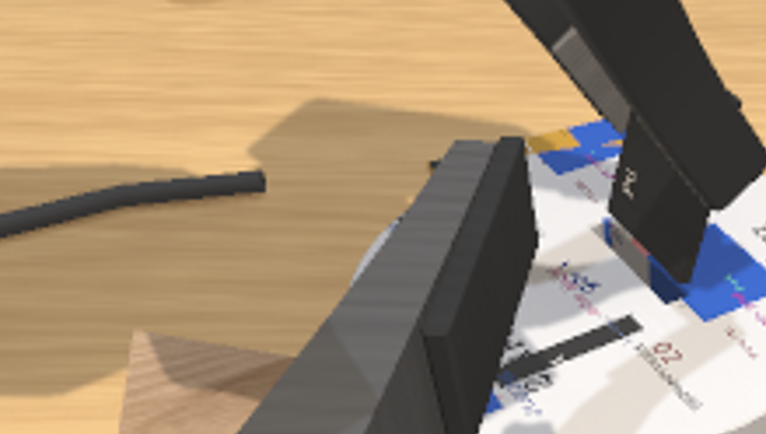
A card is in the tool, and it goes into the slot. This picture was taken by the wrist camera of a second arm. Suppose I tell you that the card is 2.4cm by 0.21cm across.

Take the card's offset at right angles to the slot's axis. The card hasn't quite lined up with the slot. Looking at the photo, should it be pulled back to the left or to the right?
It should be pulled back to the left.

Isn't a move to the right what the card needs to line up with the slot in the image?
No

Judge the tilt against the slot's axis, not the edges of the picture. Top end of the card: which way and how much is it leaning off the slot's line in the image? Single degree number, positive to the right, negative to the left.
16°

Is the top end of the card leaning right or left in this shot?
Right.

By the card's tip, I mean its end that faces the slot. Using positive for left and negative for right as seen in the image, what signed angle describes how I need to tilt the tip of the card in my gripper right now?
-16°

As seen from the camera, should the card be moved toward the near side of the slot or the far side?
far

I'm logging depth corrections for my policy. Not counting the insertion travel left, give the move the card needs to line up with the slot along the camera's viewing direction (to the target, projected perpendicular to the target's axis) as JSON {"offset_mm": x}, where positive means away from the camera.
{"offset_mm": 2}

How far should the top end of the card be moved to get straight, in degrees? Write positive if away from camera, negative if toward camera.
-8°

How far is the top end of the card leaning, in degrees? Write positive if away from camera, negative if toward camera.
+8°
